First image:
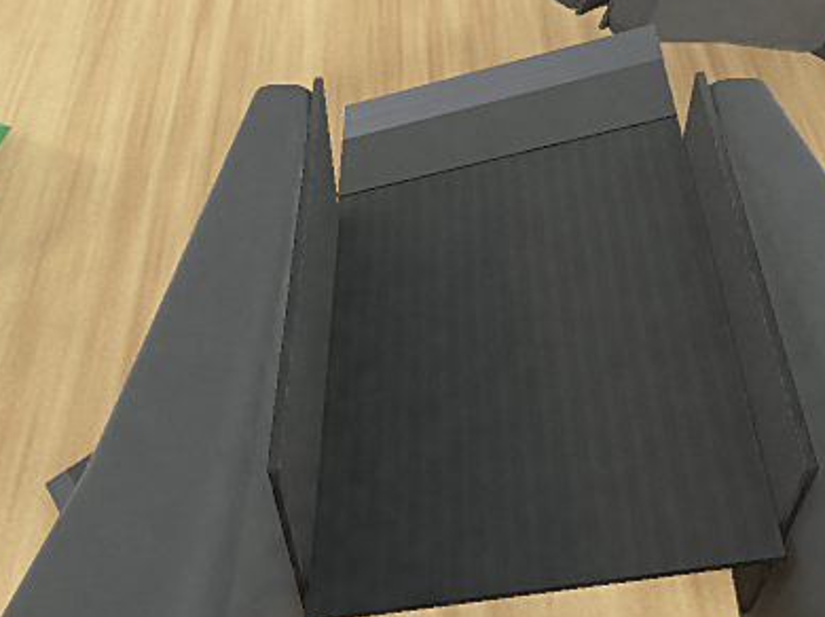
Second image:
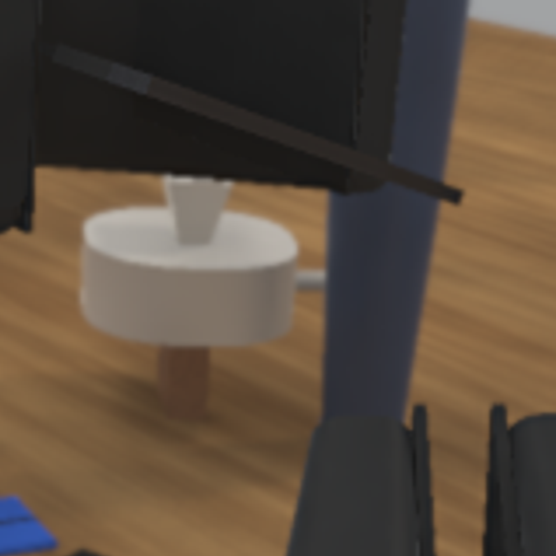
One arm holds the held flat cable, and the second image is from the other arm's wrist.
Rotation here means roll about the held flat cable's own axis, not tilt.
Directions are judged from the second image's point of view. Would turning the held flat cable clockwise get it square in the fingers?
No

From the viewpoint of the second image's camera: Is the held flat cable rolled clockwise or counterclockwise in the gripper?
Clockwise
